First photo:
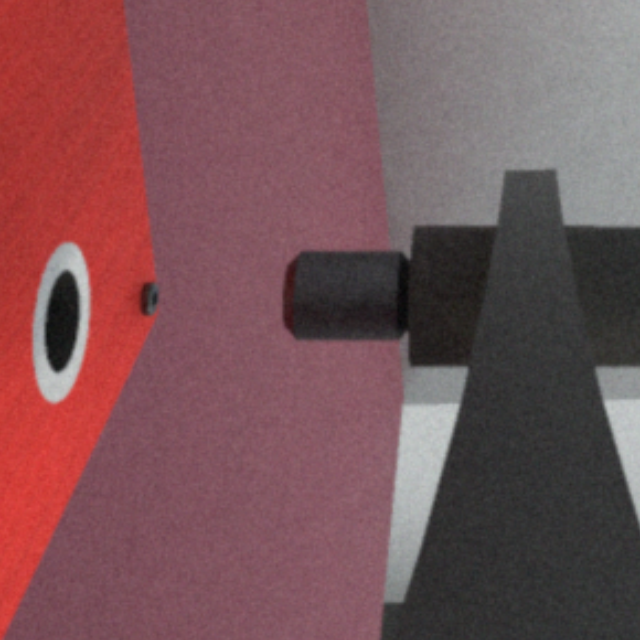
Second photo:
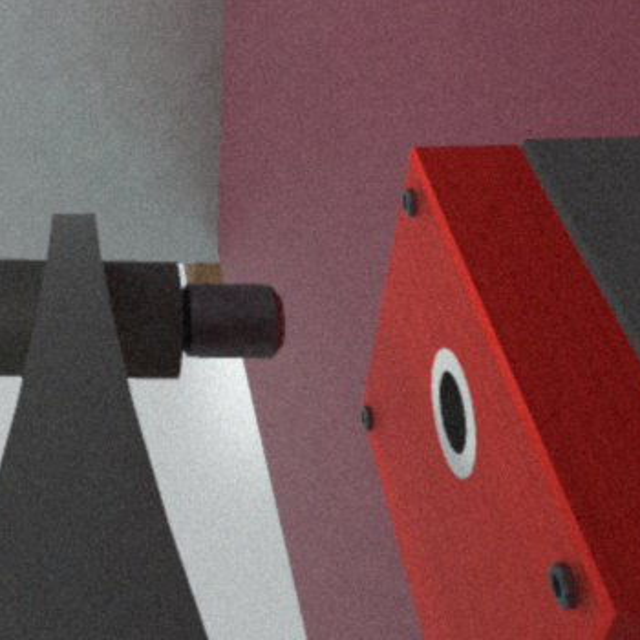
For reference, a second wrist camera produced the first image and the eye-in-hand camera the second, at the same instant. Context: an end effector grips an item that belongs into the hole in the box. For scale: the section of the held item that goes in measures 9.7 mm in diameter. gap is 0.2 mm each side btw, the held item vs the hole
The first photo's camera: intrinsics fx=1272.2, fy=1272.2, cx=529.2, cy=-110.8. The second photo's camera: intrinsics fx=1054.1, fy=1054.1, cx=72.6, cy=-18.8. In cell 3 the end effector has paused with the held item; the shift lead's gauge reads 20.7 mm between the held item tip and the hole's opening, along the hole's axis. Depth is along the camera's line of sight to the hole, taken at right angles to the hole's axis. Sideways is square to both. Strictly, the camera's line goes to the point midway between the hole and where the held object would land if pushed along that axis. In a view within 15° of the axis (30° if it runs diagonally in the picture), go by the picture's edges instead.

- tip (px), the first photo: (287, 295)
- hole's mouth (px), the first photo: (62, 320)
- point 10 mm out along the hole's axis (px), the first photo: (160, 318)
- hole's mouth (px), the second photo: (452, 412)
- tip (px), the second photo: (280, 321)
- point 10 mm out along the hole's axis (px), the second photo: (375, 413)
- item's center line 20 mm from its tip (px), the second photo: (132, 318)
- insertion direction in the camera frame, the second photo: [1.00, -0.03, 0.00]
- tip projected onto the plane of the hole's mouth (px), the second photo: (432, 317)
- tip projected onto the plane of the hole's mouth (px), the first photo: (102, 299)

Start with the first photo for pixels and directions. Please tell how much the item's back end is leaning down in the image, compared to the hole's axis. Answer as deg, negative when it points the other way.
1.5

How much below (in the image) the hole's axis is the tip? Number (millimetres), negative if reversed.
-2.1

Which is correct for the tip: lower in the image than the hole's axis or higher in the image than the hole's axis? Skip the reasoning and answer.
higher

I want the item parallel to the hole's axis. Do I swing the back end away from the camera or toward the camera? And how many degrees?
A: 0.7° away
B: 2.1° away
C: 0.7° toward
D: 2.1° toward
D

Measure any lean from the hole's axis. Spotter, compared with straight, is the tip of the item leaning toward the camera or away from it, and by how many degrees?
Toward the camera, 2.1°

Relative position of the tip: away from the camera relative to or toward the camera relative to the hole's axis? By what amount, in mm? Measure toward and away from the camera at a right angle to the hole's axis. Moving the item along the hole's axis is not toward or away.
12.0 mm away

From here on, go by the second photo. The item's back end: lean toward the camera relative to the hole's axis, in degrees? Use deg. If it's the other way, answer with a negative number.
1.3

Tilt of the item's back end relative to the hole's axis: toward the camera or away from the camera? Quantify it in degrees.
1.3° toward

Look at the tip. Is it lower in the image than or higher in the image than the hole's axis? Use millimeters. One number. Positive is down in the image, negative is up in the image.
-11.8

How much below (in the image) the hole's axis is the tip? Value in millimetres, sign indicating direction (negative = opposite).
-11.8
